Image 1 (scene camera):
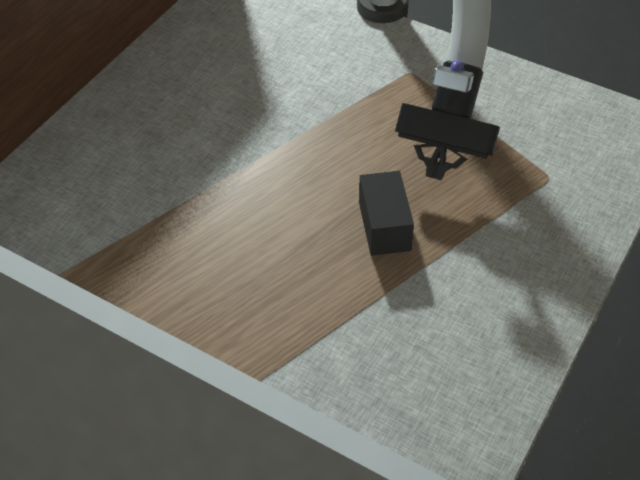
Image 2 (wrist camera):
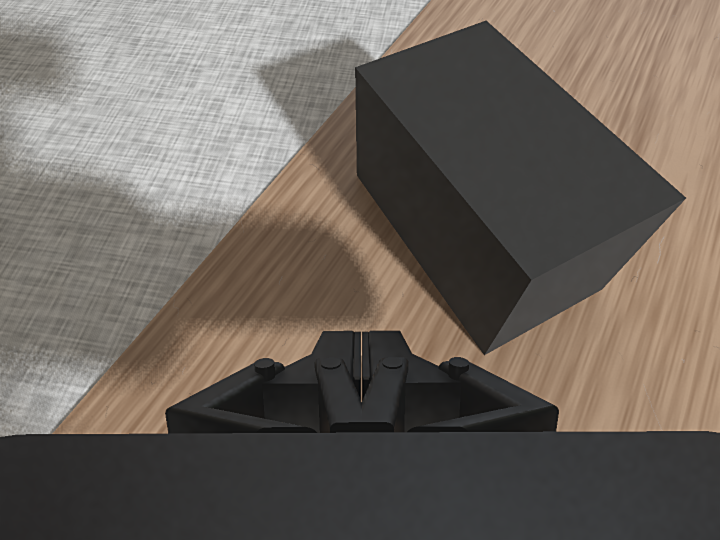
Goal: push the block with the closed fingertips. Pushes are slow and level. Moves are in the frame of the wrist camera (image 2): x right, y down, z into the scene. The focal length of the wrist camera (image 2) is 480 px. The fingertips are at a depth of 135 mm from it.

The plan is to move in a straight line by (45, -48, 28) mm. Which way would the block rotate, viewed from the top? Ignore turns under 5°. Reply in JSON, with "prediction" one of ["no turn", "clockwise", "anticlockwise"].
{"prediction": "anticlockwise"}

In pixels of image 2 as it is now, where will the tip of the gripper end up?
(492, 205)
